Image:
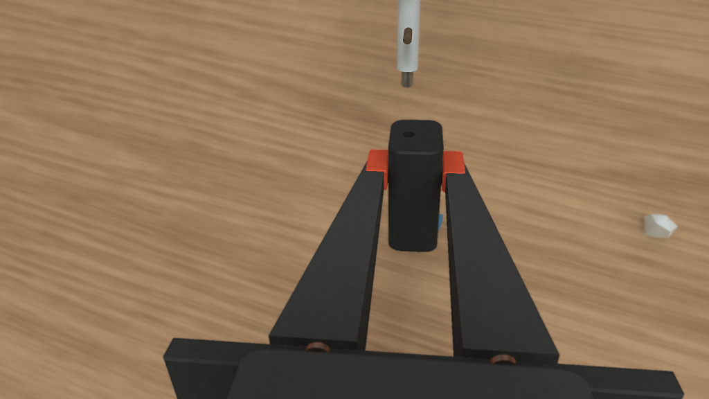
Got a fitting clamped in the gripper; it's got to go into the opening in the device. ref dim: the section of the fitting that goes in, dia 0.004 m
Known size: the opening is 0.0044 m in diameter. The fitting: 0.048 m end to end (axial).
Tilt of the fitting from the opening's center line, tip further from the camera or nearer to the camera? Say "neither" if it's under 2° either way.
neither
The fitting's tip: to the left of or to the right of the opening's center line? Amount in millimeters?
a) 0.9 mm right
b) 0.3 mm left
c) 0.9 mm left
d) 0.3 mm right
c
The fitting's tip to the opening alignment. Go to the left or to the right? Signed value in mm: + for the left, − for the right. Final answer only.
-0.9
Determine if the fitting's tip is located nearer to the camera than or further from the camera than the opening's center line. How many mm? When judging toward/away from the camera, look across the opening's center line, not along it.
3.1 mm further
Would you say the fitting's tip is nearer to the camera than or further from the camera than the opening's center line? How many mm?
3.1 mm further
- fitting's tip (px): (406, 85)
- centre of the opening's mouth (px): (408, 134)
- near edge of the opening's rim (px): (408, 137)
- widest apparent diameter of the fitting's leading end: 12 px
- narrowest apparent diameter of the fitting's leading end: 4 px
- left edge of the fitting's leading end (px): (400, 85)
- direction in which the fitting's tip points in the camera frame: [0.03, 0.83, 0.56]
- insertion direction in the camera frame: [0.04, 0.84, 0.55]
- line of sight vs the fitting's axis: 69°
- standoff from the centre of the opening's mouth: 16.5 mm
